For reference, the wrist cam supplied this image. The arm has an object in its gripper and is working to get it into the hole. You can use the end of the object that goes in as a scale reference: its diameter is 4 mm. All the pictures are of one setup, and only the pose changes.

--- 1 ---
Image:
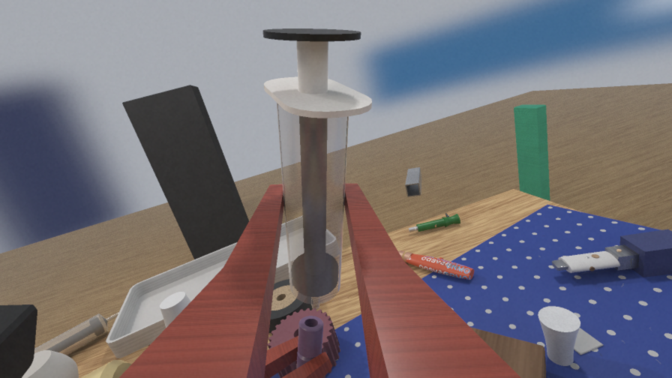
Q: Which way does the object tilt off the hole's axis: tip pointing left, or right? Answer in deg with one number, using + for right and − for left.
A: 3
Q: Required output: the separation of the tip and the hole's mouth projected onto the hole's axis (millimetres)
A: 7.1 mm

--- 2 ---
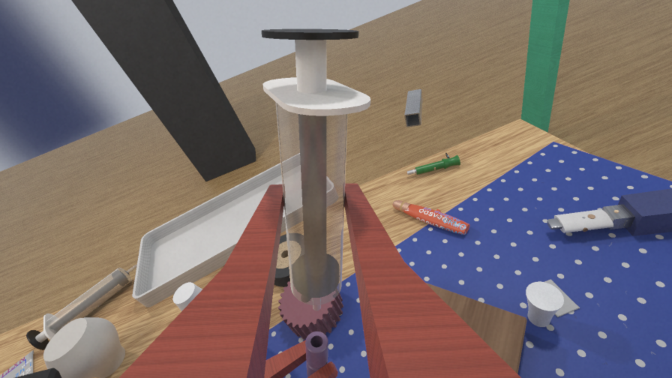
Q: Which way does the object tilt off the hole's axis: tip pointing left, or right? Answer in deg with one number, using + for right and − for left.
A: 0
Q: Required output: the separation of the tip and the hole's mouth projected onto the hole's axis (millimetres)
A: 23.3 mm

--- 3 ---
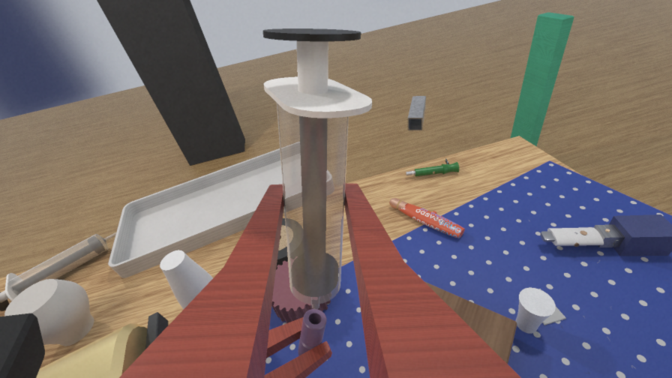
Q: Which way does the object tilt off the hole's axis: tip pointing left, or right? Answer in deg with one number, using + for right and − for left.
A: 7
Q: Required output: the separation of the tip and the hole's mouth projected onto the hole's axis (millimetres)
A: 9.4 mm

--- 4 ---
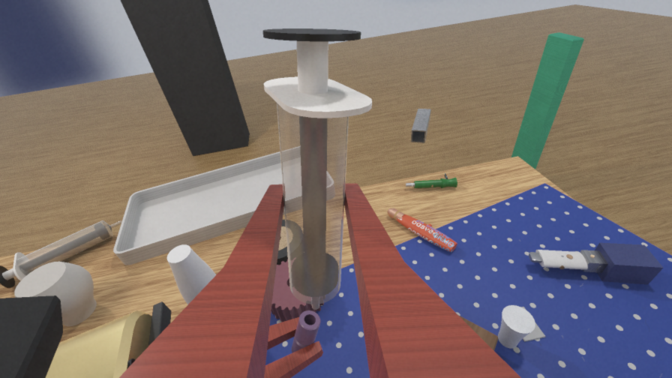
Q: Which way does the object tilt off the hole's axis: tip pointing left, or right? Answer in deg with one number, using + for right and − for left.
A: 11
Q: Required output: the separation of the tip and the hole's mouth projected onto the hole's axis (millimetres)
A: 20.2 mm

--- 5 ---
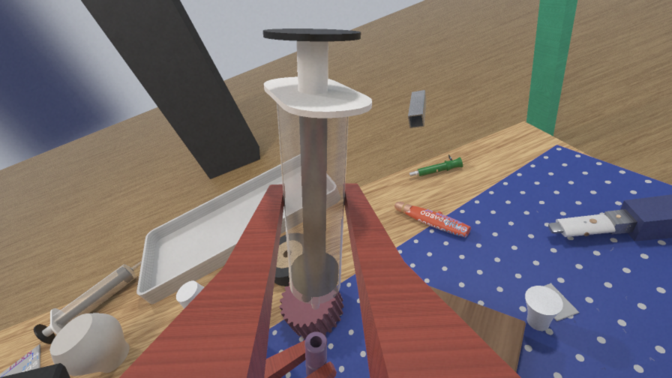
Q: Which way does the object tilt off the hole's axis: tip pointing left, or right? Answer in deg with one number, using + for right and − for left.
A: 0
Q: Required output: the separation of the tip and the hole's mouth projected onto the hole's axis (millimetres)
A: 25.7 mm

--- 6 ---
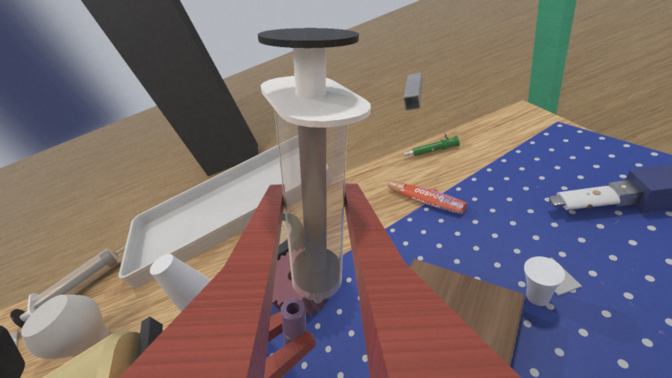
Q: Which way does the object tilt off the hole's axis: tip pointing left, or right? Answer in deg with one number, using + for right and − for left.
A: 1
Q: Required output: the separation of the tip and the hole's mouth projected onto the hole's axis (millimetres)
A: 0.2 mm

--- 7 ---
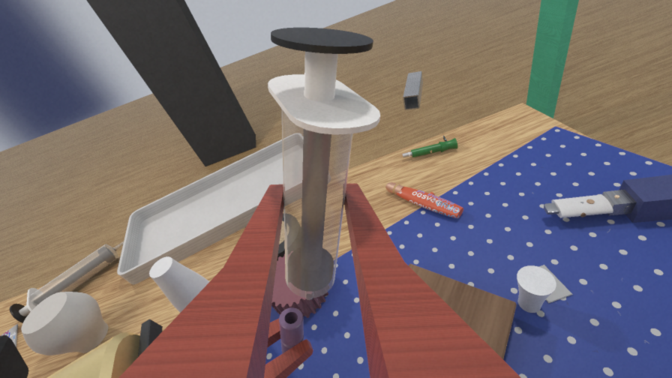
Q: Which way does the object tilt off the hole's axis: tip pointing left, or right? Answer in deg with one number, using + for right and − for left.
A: -2
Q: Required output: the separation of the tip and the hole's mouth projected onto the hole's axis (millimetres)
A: 6.7 mm

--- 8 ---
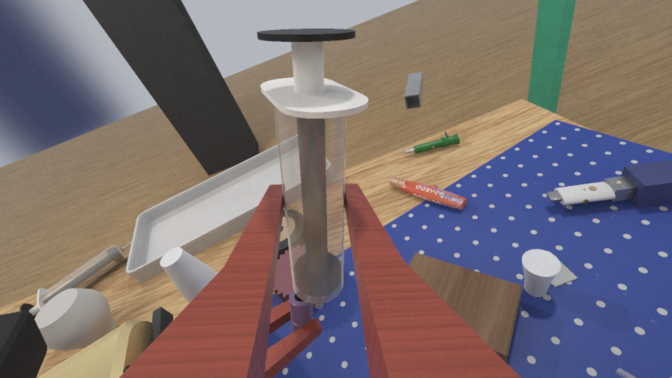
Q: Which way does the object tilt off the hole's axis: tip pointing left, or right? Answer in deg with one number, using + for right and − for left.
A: 2
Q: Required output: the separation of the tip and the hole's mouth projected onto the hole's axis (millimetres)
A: 1.1 mm
